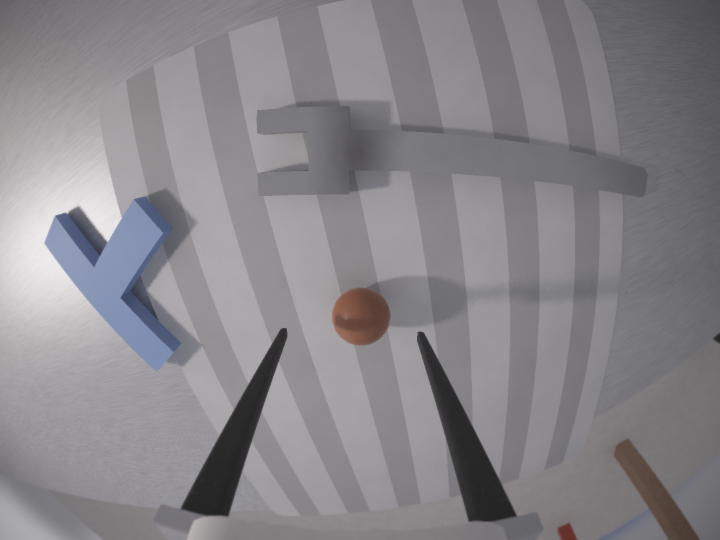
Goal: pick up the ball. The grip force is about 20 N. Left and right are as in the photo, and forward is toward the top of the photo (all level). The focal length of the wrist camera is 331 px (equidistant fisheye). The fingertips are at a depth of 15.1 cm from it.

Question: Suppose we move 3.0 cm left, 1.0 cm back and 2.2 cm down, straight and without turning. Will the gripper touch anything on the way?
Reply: Yes.
